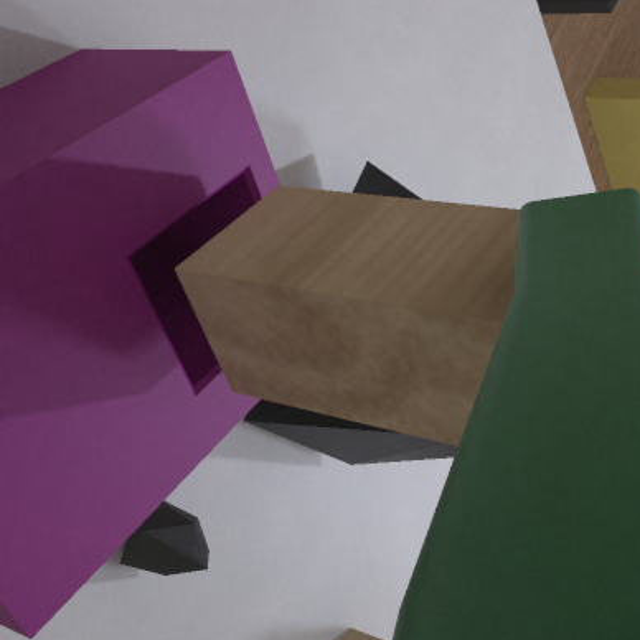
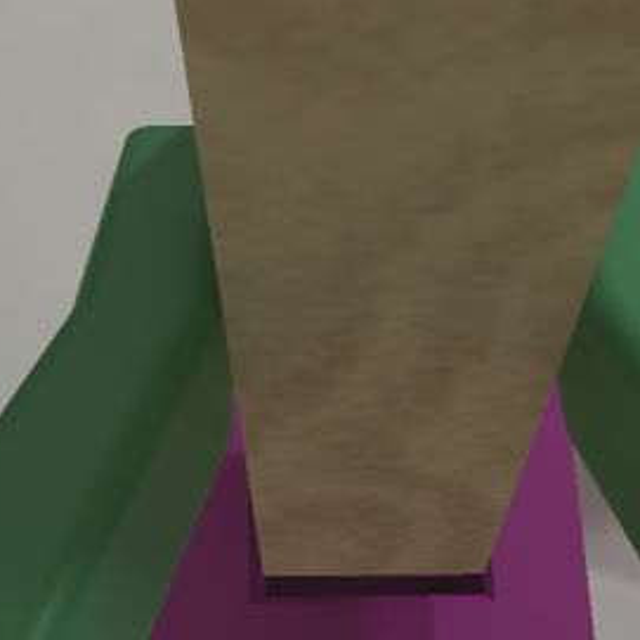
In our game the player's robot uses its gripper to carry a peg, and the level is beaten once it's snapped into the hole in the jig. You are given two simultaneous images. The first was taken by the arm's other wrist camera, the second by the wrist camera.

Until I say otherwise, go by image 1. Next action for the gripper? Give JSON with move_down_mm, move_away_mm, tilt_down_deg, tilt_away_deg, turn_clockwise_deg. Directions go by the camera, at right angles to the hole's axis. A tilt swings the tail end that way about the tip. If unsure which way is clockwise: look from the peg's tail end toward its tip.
{"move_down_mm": -0.5, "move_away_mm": 0.5, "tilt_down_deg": 0, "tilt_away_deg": 0, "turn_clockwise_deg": 0}
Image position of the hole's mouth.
(222, 278)
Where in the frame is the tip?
(255, 287)
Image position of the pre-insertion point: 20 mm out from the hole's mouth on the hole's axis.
(315, 294)
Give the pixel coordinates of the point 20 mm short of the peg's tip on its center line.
(353, 303)
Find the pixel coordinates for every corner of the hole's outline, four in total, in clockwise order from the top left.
(133, 258), (247, 172), (294, 295), (197, 388)
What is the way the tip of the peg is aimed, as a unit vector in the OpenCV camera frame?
[-0.89, -0.11, 0.45]
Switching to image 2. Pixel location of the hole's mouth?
(367, 480)
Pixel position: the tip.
(369, 465)
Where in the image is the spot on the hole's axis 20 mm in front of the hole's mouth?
(371, 426)
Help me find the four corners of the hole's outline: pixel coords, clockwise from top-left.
(257, 377), (468, 374), (485, 592), (258, 595)
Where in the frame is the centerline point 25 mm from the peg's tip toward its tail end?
(374, 390)
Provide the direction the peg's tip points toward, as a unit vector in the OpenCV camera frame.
[0.04, 0.53, 0.85]
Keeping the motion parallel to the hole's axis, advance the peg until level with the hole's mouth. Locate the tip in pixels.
(367, 486)
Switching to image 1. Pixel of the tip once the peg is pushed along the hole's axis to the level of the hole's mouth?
(220, 281)
